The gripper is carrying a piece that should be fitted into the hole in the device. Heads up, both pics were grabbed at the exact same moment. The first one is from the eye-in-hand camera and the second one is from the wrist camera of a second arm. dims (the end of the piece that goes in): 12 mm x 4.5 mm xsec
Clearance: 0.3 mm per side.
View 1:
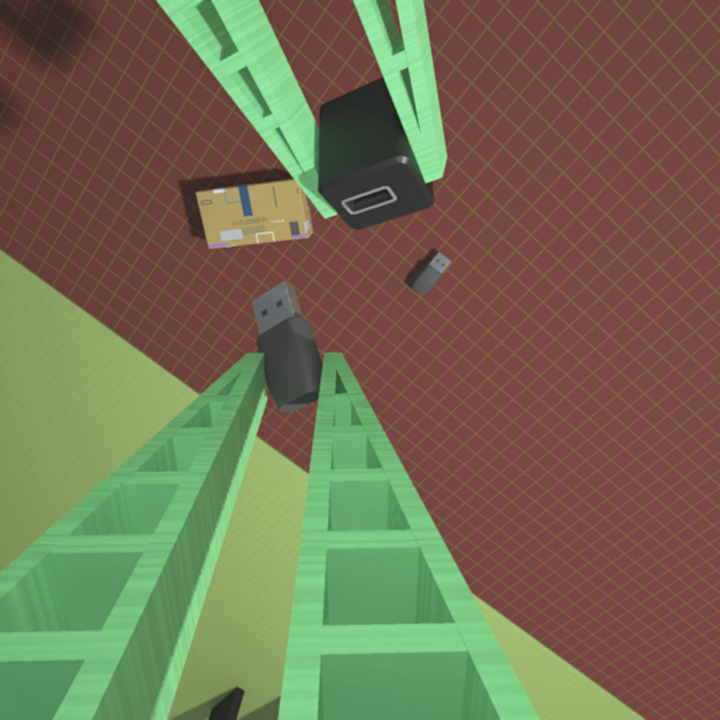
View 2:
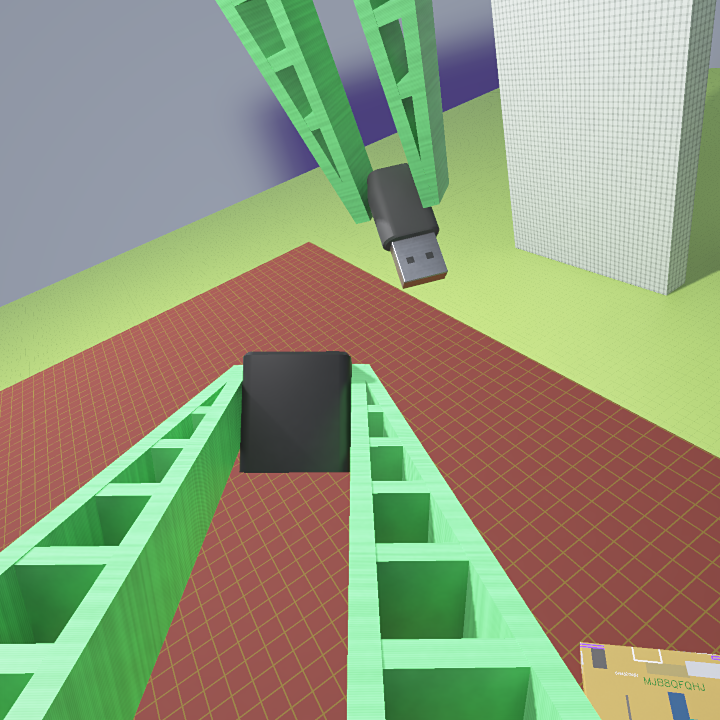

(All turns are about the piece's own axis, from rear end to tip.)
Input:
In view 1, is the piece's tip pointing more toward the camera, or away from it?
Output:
away
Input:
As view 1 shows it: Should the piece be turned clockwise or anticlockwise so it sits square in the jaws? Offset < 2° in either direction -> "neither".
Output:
clockwise
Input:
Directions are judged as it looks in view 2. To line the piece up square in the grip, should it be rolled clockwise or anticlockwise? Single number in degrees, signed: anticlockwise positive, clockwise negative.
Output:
31.9
